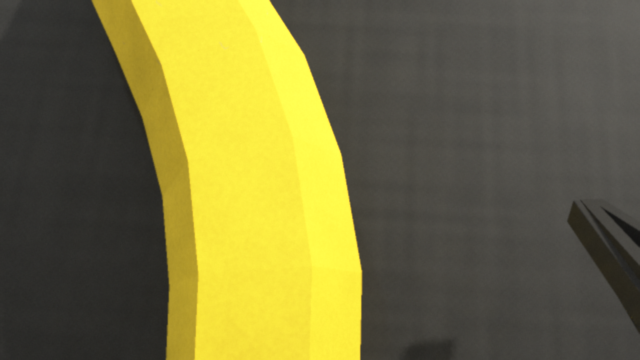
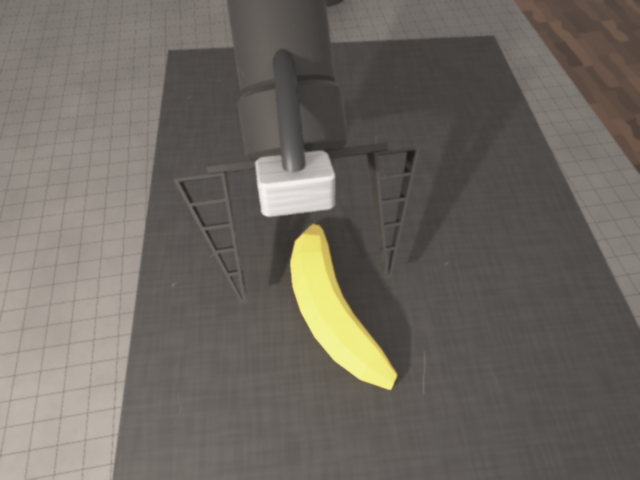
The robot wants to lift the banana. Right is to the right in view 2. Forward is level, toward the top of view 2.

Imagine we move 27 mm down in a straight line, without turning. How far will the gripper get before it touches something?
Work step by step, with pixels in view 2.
Path of the gripper's tip: (317, 289) to (316, 304)
Height above the table: 20 mm to -7 mm
After 19 mm, a finger hits the table at (248, 310).
Answer: About 19 mm
